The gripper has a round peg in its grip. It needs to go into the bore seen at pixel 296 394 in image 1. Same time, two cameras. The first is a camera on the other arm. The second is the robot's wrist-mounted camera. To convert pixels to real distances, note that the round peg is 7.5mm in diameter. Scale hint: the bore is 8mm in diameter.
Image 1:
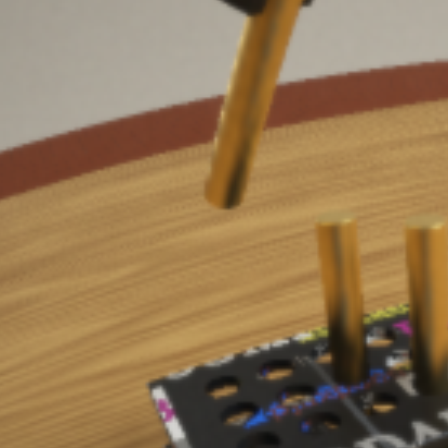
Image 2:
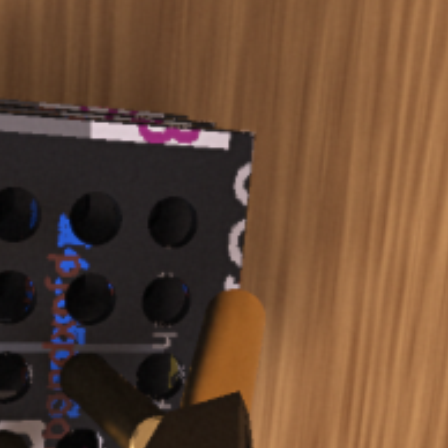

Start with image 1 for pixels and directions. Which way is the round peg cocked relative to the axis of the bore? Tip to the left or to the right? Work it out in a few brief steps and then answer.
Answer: Tip at (223, 197)
30 mm back along its center line: (261, 50)
If it were straight, that would be at (201, 31)
The difference has a component of 58.0 px to the right
At about 6.23 px/mm, that's 58.0 / 6.23 = 9.3 mm
Its tail end leans asin(9.3 / 30) = 18° that way, so its tip points to the left
So: Left

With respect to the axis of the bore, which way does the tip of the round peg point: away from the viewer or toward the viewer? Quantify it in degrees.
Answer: Away, 23°

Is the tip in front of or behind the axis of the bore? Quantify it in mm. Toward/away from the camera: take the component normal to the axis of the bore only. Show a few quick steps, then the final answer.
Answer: Image 1: tip at (223, 197), bore at (296, 394)
Image 2: tip at (235, 316), bore at (90, 299)
Let g be the gap along the axis, d the offset away from image 1's camera, and s the offset to the right in image 1
s ≈ -7.9 mm
In image 1 it looks 36.8 mm out along the axis: 0.86 g + 0.52 d + 0.02 s = 36.8
In image 2 it looks 15.5 mm out along the axis: 0.35 g + 0.89 d + 0.31 s = 15.5
Solving: g = 40.4 mm, d = 4.3 mm
So: Behind, 4.3 mm
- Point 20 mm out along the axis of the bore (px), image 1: (282, 302)
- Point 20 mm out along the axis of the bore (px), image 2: (132, 329)
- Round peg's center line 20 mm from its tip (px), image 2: (220, 386)
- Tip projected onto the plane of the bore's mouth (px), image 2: (133, 257)
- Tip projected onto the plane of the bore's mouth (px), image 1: (256, 390)

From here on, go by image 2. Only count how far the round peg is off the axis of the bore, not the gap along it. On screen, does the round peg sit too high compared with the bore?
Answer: Yes
